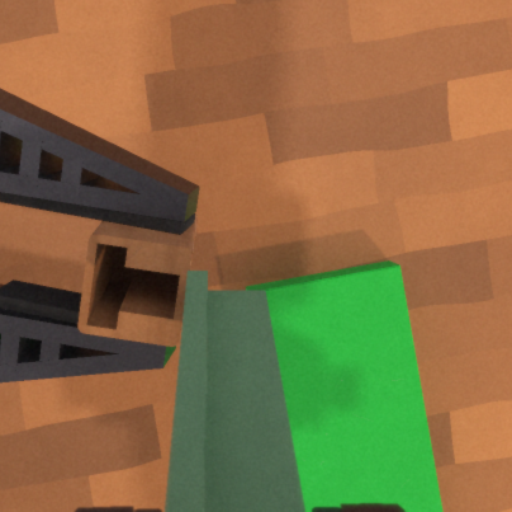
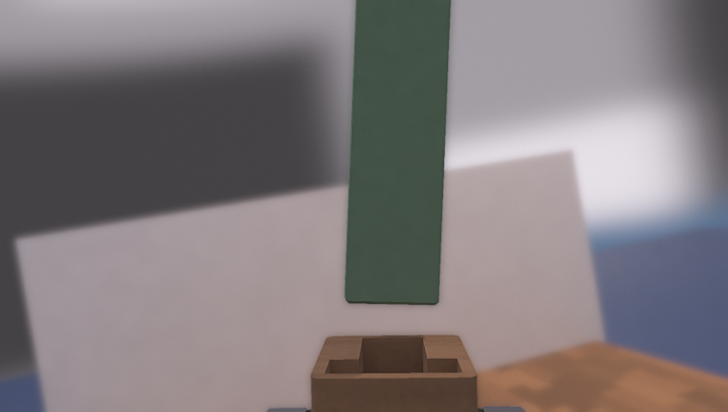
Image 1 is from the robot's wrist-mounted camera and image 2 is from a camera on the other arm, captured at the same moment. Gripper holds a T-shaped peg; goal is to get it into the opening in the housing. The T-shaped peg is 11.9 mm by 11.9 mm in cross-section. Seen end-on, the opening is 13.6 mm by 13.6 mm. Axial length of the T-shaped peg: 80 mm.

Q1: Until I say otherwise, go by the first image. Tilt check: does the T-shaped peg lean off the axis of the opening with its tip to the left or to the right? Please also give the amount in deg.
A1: 1° left
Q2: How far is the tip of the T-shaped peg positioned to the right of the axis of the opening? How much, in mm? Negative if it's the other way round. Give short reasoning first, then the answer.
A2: Tip at [226, 306], opening at [134, 291]
Gap along the axis ≈ 3.4 mm
Pushed straight in, it lands at [226, 300]
Its miss has a component of 92.1 px to the right
Scale that way ≈ 6.33 px/mm
Offset = 92.1 / 6.33 = 14.5 mm
=> 14.5
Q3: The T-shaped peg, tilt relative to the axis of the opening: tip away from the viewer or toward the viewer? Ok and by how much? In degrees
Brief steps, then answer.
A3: Tip at [226, 306]
50 mm back along its center line: [234, 487]
If it were straight, that would be at [227, 456]
The difference has a component of 29.2 px away from the viewer
At about 9.7 px/mm, that's 29.2 / 9.7 = 3.0 mm
Its tail end leans asin(3.0 / 50) = 3° that way, so its tip points toward the viewer
=> 3° toward
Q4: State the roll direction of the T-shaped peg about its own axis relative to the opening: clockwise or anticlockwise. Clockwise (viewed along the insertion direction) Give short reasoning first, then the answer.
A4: Across its tip, its midline runs from [190, 306] to [261, 306]
Matched to the opening, that would run from [191, 301] to [261, 311]
So it's rolled about 8° anticlockwise
=> Anticlockwise
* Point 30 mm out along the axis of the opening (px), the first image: [108, 356]
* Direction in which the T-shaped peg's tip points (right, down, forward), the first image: [0.02, -0.24, 0.97]
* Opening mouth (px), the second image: [392, 353]
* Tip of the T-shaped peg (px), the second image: [385, 297]
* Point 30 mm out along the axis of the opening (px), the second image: [386, 79]
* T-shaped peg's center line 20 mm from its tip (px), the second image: [391, 149]
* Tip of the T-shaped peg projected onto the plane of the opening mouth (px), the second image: [386, 322]
